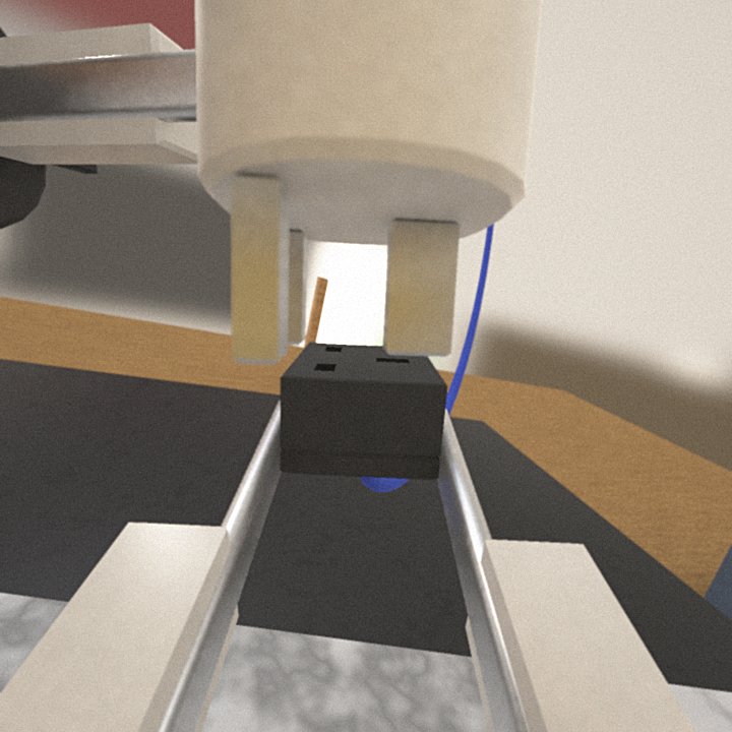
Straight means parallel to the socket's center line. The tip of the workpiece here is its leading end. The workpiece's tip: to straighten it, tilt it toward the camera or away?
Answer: Away, by 6°.
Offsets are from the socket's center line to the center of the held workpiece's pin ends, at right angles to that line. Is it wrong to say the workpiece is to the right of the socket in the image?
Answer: Yes
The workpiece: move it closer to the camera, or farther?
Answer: Farther
